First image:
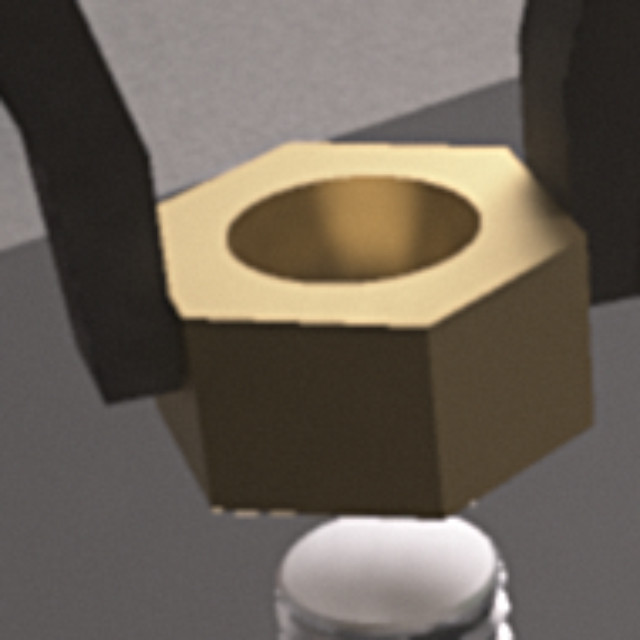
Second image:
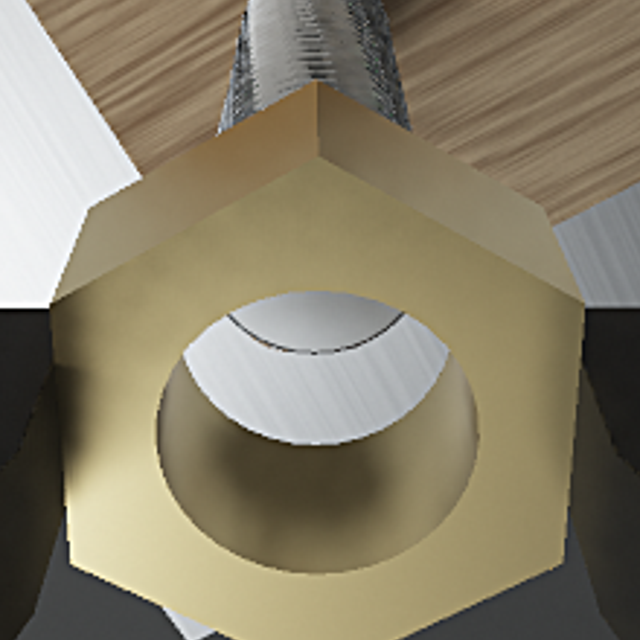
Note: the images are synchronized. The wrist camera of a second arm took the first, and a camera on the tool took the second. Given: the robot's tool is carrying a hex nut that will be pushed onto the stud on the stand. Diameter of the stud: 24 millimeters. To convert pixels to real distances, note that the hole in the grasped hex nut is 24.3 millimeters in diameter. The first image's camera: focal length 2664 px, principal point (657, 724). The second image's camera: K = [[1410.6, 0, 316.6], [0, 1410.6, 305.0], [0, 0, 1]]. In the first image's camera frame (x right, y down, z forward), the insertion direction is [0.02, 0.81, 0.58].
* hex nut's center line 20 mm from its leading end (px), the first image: (354, 232)
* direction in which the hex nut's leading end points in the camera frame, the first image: [0.03, 0.81, 0.58]
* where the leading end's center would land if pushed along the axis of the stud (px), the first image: (387, 565)
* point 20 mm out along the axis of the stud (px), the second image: (315, 339)
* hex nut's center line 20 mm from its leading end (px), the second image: (317, 436)
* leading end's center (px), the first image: (373, 418)
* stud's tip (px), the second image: (314, 252)
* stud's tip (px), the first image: (388, 564)
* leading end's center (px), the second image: (316, 324)
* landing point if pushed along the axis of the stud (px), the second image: (315, 252)
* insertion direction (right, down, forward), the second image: [0.00, -0.41, 0.91]
